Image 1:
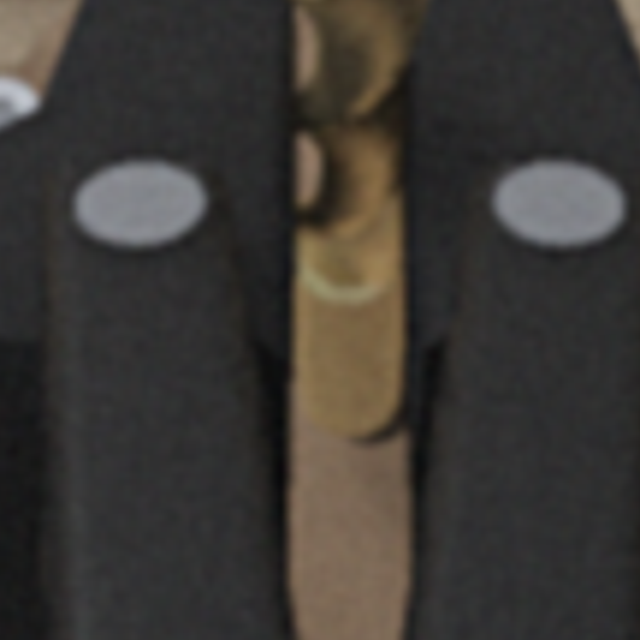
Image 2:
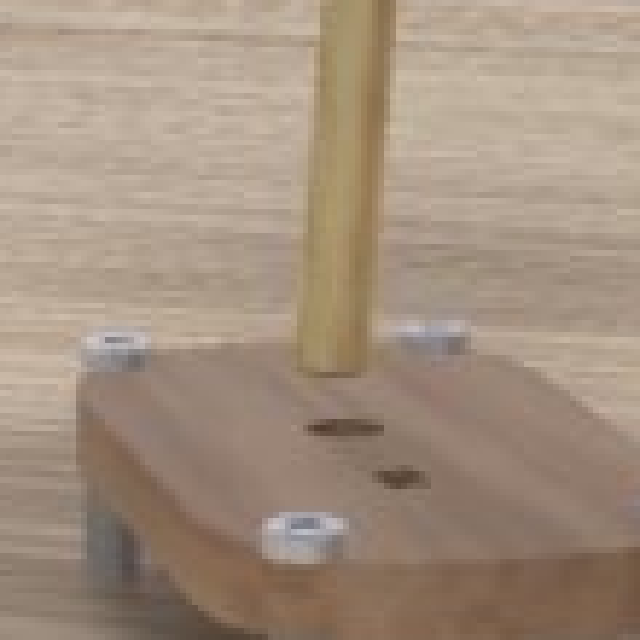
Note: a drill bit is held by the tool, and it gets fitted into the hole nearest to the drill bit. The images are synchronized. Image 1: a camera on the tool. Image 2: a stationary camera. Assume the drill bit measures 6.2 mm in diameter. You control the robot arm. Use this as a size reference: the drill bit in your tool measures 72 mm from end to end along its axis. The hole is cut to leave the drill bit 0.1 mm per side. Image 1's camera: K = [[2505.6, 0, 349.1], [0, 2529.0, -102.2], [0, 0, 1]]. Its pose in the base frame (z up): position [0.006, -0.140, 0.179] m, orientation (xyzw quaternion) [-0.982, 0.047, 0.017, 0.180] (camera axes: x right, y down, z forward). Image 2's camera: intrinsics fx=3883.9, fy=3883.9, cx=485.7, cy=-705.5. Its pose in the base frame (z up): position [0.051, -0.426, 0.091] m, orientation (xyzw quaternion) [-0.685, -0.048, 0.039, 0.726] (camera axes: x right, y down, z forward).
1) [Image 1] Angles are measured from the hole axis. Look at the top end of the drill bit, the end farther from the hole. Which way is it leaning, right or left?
Right
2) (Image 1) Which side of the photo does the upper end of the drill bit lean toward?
The right.
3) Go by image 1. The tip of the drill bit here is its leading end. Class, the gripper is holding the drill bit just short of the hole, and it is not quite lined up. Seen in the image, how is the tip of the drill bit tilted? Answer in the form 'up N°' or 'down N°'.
down 4°
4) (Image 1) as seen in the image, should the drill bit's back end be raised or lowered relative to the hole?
it should be lowered.
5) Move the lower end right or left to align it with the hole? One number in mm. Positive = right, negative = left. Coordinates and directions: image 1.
1.2
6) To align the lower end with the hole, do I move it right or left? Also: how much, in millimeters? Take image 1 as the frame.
right, 1.2 mm
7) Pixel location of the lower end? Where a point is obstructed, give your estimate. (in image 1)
[349, 390]
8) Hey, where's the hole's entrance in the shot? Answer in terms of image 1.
[370, 394]
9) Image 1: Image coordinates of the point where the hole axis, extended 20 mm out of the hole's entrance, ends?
[355, 333]
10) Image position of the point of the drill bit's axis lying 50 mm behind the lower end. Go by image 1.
[348, 123]
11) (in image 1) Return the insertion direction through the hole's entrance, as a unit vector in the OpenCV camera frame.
[0.05, 0.35, 0.93]
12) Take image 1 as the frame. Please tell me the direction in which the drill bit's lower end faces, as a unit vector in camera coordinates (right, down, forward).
[0.00, 0.41, 0.91]
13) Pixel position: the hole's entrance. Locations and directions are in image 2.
[344, 428]
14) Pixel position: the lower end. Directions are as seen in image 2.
[330, 373]
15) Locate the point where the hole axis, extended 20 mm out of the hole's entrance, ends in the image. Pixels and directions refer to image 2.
[349, 177]
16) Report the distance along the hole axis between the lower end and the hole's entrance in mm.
4.4 mm
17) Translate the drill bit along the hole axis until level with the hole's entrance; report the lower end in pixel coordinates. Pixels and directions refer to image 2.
[329, 428]
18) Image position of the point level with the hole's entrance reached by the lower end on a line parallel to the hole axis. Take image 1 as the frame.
[352, 401]
